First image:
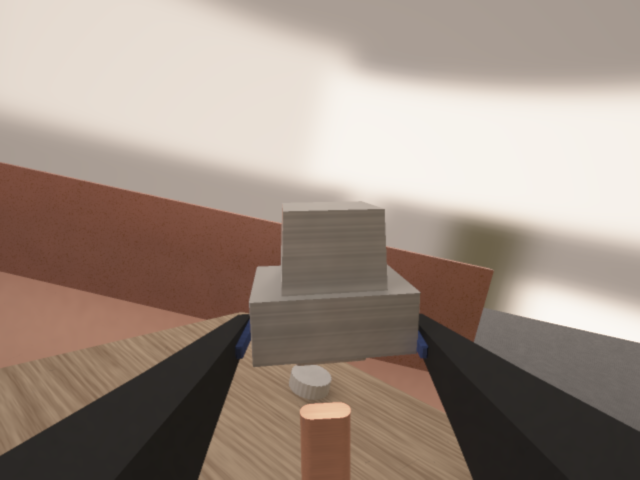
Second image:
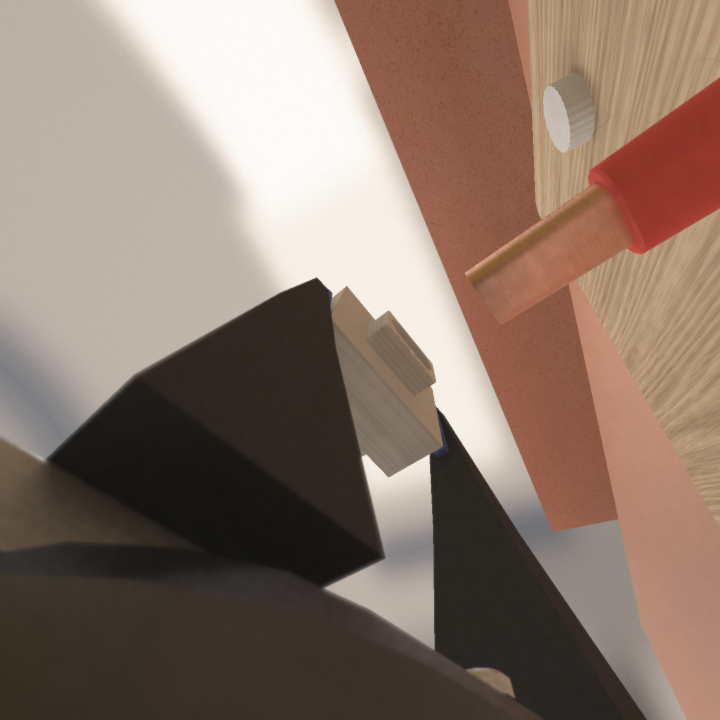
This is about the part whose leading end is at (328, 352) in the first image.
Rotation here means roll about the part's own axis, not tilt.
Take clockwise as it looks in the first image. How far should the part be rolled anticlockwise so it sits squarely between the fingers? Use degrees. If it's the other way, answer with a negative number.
-8
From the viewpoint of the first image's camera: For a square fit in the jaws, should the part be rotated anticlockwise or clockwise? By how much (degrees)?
8° clockwise
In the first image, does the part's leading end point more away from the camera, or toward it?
Away
